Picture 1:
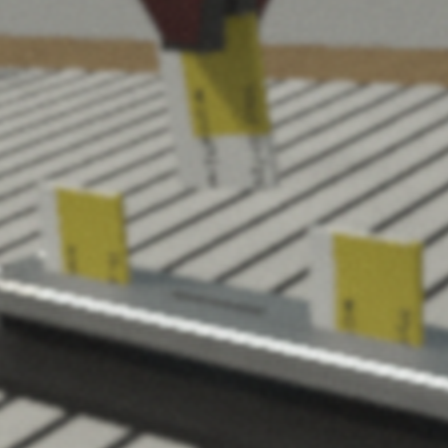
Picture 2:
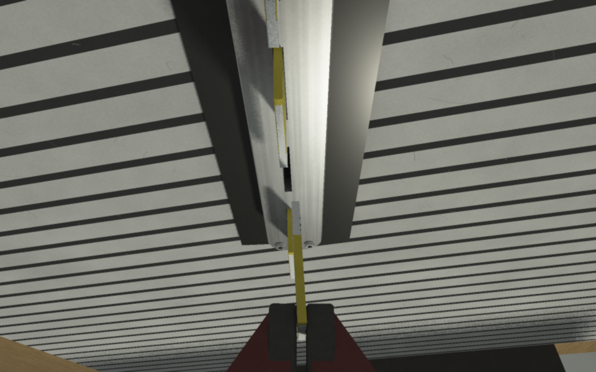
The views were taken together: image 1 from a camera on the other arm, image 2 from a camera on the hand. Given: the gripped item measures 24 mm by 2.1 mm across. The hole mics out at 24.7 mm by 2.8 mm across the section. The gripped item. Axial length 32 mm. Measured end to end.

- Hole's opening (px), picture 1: [216, 302]
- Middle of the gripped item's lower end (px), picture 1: [229, 187]
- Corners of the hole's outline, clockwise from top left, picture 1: [166, 294], [175, 291], [269, 310], [260, 314]
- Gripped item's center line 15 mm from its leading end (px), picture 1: [217, 109]
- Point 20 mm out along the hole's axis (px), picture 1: [211, 205]
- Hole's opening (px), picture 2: [286, 170]
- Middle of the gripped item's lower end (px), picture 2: [295, 219]
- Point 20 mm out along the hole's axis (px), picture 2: [287, 218]
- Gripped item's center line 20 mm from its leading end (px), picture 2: [299, 286]
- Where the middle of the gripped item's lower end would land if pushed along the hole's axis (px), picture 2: [293, 157]
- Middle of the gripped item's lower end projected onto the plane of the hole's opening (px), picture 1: [235, 311]

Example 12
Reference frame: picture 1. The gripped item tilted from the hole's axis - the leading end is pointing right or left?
Right

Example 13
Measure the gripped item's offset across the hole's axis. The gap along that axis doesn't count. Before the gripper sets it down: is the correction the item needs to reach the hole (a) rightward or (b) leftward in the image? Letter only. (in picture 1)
b

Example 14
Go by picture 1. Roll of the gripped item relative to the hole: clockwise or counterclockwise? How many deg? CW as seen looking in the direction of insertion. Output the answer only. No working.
Clockwise, 1°

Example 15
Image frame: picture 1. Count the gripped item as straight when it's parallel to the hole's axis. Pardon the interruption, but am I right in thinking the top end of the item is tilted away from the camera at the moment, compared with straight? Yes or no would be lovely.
Yes

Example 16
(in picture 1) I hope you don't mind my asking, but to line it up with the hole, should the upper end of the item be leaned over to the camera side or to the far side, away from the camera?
Camera side

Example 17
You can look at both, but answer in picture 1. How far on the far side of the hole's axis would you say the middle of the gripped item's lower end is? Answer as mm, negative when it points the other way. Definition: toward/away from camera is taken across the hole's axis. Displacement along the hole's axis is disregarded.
-6.6

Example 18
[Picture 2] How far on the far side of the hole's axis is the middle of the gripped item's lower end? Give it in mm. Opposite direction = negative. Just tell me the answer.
-7.1

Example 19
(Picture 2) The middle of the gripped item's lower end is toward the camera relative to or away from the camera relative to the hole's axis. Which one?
Toward
